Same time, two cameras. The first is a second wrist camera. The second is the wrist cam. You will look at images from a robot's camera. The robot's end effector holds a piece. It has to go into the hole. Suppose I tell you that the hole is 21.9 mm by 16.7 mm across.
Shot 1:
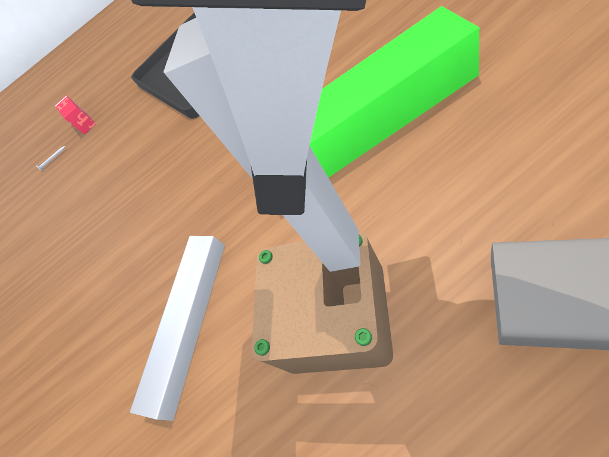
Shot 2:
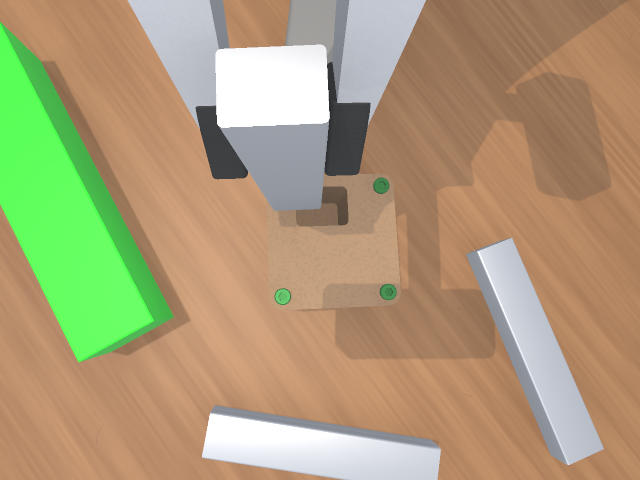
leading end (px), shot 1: (343, 249)
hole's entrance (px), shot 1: (341, 280)
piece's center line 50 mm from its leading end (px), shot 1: (294, 179)
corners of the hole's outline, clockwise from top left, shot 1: (322, 260), (357, 254), (361, 302), (323, 307)
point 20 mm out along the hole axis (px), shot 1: (326, 263)
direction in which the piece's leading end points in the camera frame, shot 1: [0.40, 0.50, 0.76]
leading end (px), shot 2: (296, 192)
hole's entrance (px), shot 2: (321, 206)
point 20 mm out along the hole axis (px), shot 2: (326, 195)
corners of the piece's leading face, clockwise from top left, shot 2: (271, 176), (319, 174), (321, 208), (272, 210)
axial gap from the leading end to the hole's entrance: 8 mm
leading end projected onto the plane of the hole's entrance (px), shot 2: (295, 197)
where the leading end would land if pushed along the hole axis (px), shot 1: (348, 256)
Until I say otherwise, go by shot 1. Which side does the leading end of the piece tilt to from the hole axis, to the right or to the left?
right
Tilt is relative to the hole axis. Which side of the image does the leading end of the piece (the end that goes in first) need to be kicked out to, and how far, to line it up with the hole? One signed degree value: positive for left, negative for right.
3°
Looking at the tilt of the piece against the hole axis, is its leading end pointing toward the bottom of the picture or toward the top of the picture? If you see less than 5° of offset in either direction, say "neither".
neither
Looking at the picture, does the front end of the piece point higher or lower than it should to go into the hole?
lower
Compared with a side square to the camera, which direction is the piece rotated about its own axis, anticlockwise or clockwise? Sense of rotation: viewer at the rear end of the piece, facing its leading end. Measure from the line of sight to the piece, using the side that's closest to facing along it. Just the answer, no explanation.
clockwise
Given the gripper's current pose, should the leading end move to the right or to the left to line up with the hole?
left
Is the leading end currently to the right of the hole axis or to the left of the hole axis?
right
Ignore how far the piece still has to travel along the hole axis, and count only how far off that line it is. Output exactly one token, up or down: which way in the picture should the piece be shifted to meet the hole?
down
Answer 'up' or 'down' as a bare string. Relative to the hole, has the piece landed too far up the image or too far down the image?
up
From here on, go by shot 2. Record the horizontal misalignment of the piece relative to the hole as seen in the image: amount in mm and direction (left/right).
11 mm left
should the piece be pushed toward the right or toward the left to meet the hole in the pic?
toward the right
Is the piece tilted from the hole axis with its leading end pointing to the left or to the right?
right
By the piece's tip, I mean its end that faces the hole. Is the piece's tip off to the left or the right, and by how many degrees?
The right, 4°
